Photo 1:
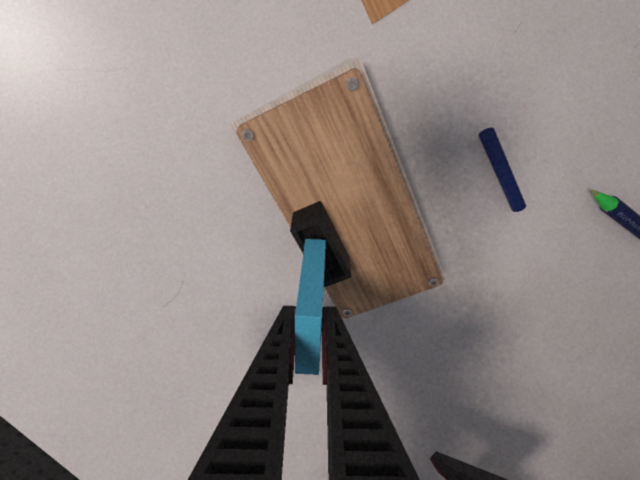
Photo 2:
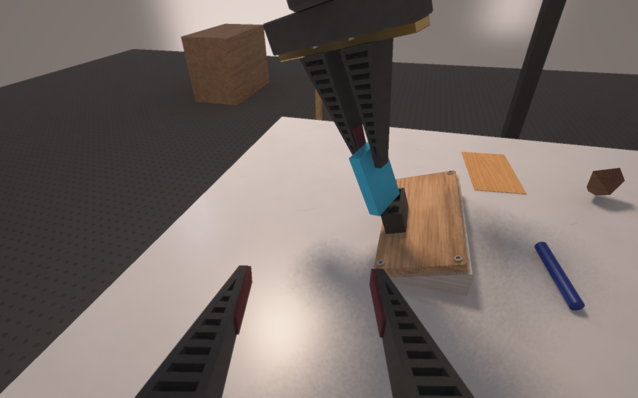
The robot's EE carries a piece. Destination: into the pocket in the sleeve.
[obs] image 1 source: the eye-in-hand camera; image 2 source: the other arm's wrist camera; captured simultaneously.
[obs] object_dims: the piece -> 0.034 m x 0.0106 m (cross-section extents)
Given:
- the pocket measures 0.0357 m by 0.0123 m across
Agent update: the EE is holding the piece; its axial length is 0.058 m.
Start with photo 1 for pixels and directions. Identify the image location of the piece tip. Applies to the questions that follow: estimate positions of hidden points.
(314, 265)

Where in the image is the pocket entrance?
(321, 254)

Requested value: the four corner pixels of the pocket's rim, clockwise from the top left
(296, 232), (317, 223), (345, 275), (325, 282)

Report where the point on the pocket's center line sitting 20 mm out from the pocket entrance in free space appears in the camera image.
(321, 275)

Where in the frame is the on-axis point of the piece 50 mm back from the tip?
(308, 333)

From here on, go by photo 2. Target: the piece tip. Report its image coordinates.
(385, 203)

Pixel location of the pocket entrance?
(392, 201)

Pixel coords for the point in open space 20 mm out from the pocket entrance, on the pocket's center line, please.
(387, 182)

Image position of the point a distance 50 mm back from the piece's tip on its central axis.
(368, 155)

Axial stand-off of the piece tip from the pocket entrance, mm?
1.0 mm

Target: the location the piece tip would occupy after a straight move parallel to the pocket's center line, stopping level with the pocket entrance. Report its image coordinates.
(385, 204)

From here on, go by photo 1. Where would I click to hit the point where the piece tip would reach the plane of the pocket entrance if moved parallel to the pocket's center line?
(314, 264)

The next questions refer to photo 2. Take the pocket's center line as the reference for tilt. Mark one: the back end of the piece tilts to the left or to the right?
left

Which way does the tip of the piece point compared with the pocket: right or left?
Right

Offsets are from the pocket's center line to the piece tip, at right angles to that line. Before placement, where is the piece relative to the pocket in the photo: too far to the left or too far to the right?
It's too far to the left.

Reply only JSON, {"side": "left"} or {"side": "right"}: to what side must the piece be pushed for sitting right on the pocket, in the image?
{"side": "right"}

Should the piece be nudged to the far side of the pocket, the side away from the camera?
Yes

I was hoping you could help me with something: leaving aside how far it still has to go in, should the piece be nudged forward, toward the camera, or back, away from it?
back

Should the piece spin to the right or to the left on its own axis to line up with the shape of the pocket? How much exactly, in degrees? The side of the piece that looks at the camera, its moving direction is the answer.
right, 27 degrees

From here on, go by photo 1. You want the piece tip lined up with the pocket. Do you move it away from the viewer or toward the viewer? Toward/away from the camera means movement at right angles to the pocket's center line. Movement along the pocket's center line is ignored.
toward
